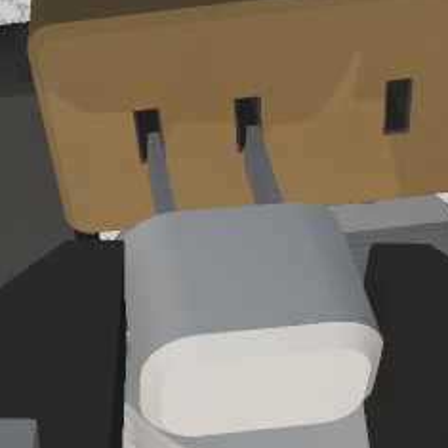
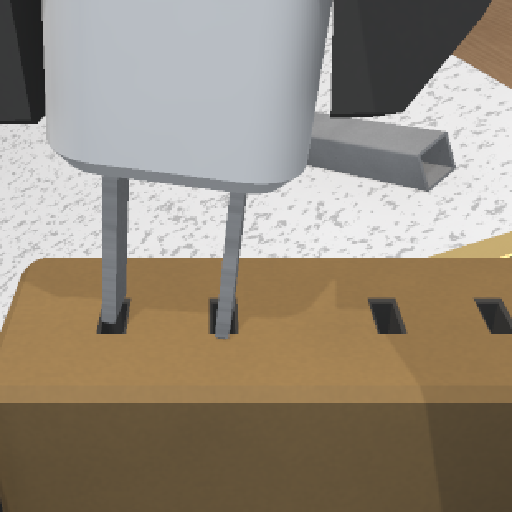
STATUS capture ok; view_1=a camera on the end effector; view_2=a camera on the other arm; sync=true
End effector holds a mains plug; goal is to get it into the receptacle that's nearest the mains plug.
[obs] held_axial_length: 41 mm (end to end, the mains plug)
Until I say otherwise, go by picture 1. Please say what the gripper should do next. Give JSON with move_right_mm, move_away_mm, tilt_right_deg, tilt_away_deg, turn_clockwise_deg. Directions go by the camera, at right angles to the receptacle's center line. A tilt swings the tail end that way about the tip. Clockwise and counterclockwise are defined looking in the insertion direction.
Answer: {"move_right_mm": -0.1, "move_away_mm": -2.0, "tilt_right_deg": -5, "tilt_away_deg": -3, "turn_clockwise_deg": -7}
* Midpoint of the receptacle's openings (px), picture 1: (199,130)
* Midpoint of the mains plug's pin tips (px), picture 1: (201,147)
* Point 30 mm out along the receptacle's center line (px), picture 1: (219,292)
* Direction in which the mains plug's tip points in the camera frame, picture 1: [-0.15, -0.75, 0.65]
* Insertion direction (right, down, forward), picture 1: [-0.06, -0.72, 0.69]
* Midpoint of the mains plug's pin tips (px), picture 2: (169,317)
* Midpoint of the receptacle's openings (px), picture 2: (168,315)
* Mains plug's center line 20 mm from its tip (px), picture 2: (179,149)
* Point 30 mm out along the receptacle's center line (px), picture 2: (160,44)
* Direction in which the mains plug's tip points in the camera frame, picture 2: [-0.08, 0.77, 0.63]
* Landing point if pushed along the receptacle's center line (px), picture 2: (169,324)
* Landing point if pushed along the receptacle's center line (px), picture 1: (201,143)
